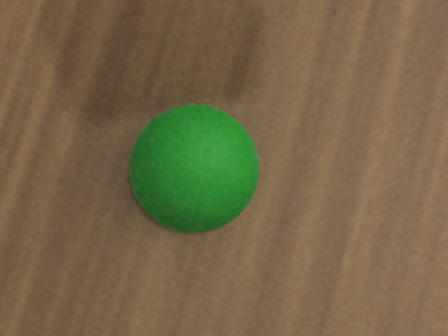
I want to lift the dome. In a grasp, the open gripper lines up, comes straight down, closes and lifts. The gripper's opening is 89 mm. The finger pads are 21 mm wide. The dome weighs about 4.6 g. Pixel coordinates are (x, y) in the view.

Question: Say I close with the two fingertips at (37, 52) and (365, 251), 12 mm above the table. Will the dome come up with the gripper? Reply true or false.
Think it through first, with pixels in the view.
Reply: Way in: clear.
The fingers overlap it by 4 mm from their tips.
They meet a corner or a slope.
That's too steep for friction to hold.
Answer: false
